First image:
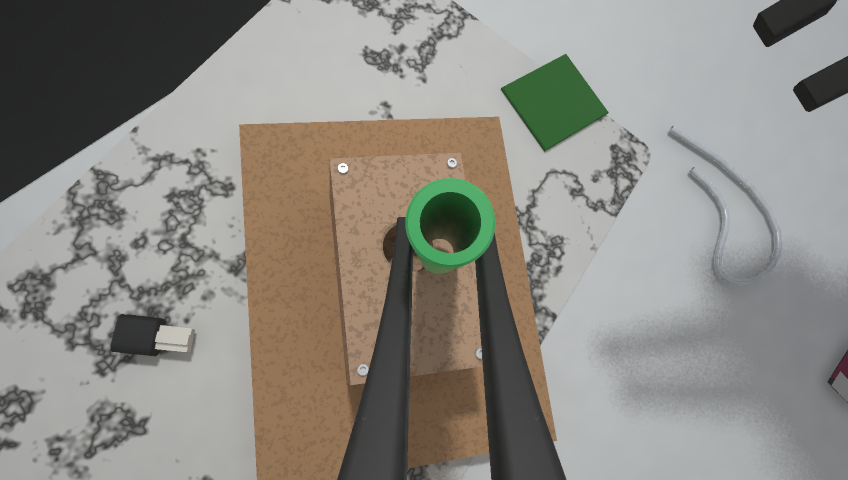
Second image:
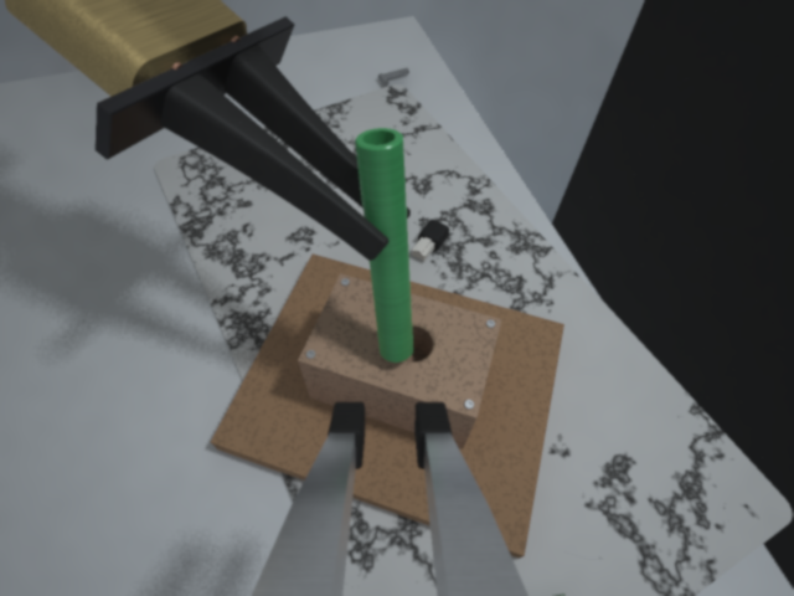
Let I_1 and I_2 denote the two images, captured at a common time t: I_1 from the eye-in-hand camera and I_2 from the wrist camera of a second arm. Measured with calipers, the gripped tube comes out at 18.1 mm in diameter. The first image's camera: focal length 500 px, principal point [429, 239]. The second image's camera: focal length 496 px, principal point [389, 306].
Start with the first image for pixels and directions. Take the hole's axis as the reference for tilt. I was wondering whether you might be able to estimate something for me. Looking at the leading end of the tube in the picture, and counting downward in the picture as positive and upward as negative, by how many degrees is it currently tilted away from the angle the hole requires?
-10°
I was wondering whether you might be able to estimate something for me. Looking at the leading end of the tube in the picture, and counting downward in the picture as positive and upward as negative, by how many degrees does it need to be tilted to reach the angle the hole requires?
+10°
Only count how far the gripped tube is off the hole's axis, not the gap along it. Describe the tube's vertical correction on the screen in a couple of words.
Move it up
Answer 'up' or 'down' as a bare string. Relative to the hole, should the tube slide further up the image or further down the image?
up
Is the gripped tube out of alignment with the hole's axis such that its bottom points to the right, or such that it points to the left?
right
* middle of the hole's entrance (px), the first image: [408, 246]
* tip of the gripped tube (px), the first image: [439, 252]
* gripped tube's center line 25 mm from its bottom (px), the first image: [440, 249]
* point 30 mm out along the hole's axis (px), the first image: [420, 228]
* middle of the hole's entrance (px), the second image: [412, 342]
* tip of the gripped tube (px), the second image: [396, 349]
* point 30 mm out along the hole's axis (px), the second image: [415, 314]
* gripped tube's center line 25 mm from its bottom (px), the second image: [393, 315]
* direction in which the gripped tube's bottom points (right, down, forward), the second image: [0.06, 0.73, 0.68]
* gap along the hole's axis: 9 mm
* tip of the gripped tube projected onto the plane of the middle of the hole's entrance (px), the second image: [396, 356]
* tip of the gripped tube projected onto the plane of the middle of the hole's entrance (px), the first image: [435, 257]
